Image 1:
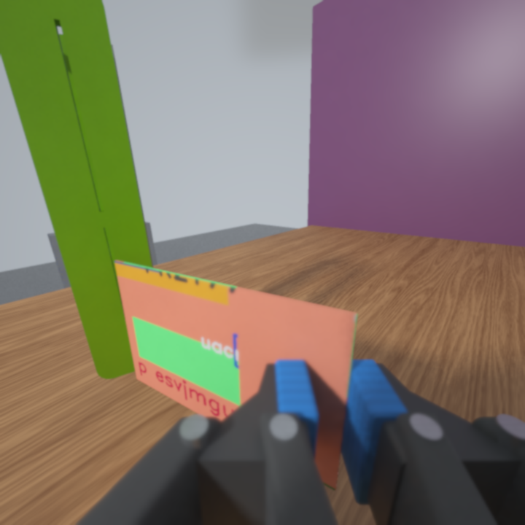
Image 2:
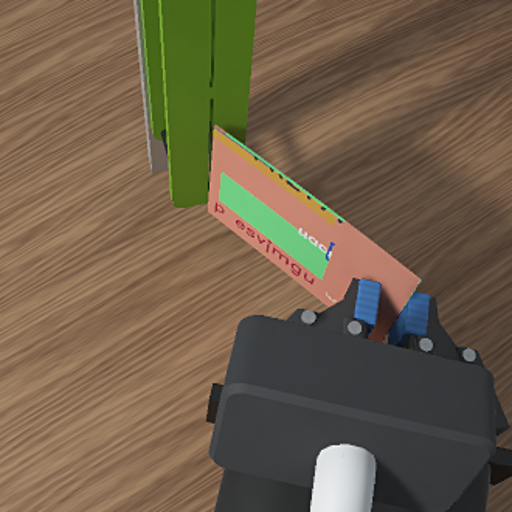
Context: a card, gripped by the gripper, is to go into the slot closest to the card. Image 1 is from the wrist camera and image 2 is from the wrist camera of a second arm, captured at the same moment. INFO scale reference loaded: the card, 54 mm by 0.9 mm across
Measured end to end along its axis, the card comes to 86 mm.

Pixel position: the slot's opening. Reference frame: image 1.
[121, 295]

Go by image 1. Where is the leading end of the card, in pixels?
[127, 323]

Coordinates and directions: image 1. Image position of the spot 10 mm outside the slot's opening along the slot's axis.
[120, 305]

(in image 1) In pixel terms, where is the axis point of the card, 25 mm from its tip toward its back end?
[170, 341]

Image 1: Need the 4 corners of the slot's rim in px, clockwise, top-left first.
[104, 230], [108, 229], [136, 349], [132, 350]

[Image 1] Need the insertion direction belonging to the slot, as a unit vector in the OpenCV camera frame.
[-0.46, -0.26, 0.85]

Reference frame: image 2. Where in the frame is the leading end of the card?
[211, 171]

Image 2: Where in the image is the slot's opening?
[210, 147]

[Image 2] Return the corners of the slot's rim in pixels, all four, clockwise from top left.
[209, 101], [213, 100], [211, 187], [208, 188]

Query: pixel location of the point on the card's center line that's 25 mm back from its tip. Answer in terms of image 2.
[263, 210]

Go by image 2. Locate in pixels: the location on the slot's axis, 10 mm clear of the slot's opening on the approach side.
[217, 170]

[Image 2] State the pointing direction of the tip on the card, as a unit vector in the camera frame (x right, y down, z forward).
[-0.74, -0.62, 0.25]

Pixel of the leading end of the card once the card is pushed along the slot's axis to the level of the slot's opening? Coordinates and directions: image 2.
[209, 167]

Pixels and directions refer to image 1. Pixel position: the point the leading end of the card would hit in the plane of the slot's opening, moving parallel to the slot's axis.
[127, 321]

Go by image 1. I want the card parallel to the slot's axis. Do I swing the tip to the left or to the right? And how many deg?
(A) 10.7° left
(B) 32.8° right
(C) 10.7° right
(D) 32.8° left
B

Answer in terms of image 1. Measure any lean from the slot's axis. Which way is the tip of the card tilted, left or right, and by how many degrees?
Left, 32.8 degrees

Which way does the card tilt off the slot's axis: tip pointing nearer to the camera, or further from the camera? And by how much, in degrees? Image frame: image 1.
7.4° further

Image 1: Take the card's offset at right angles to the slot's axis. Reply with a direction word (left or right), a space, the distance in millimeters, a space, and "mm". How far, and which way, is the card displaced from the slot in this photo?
right 3 mm

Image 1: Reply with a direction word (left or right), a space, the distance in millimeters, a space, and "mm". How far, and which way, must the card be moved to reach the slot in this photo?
left 3 mm

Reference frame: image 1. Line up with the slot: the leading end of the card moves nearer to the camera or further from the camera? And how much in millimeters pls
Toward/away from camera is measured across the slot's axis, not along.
12 mm nearer

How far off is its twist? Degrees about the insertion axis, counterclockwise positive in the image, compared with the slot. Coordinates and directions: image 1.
-2.1

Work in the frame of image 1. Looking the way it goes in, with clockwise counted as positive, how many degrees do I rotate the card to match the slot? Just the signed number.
-2.1

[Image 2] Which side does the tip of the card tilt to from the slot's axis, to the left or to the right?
Left

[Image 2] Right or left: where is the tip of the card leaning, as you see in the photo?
left
